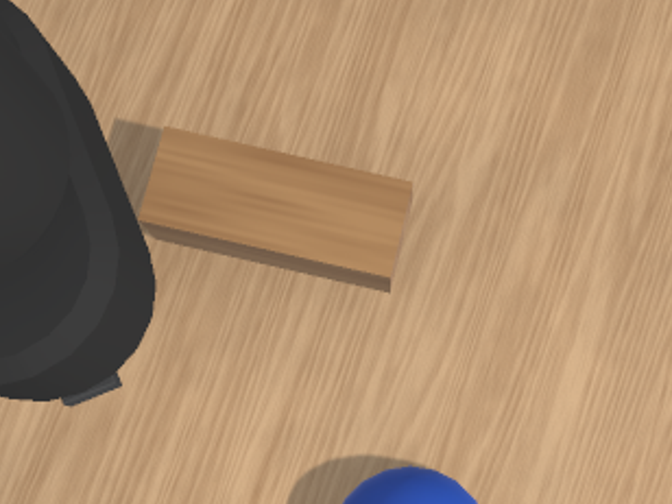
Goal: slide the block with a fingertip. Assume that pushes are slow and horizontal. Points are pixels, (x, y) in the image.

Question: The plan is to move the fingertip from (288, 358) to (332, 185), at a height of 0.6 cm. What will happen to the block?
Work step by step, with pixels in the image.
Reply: In the image, it goes mostly up.
The center of mass is at (280, 211). Projected to the push's height, it's at (282, 215).
The push's line passes right of the center of mass.
Pushing up, right of the center of mass, turns it counterclockwise.
Answer: It slides, and turns counterclockwise by about 45° (seen from above).
